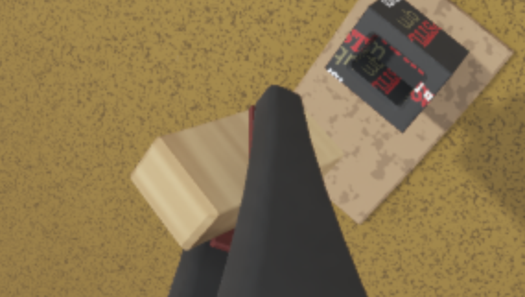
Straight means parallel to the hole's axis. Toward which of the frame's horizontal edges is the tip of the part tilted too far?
Toward the bottom edge

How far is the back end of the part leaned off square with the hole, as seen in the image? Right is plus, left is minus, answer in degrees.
-7.3°

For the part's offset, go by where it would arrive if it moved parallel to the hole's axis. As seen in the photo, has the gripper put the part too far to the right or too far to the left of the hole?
It has put it too far to the left.

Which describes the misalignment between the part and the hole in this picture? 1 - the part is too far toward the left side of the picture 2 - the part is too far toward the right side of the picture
1
